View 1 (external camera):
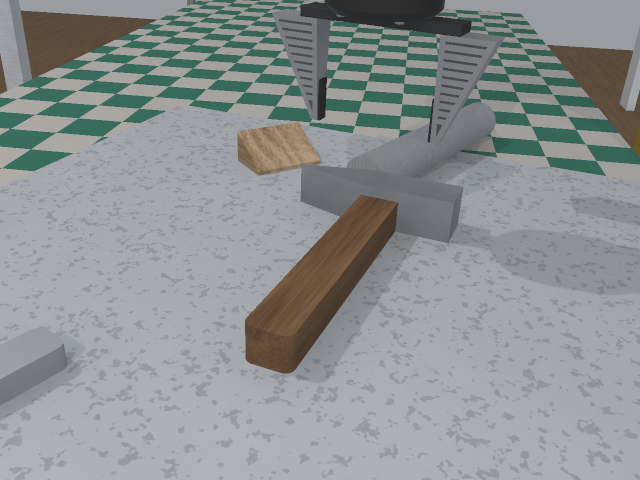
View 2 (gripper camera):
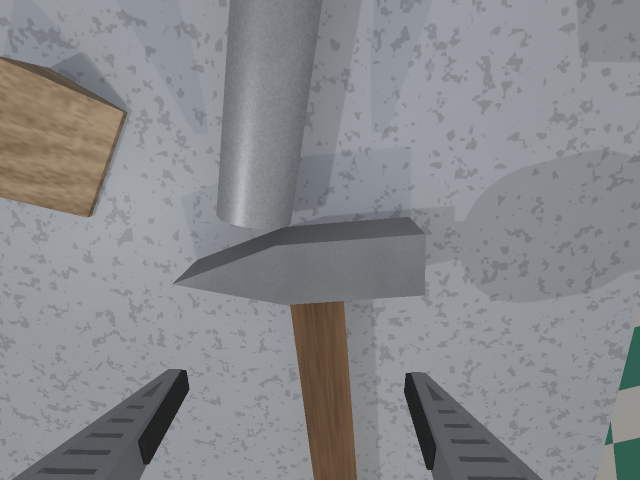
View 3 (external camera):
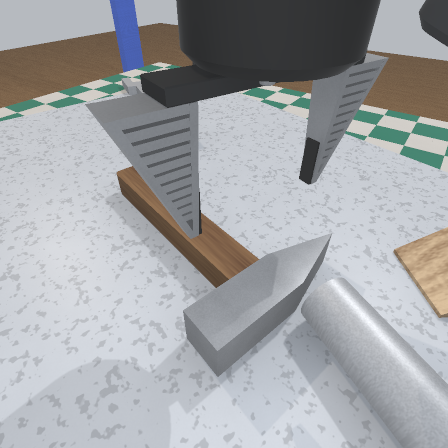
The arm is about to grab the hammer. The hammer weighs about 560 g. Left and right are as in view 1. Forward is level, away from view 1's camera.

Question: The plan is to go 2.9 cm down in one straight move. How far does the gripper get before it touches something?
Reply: All the way
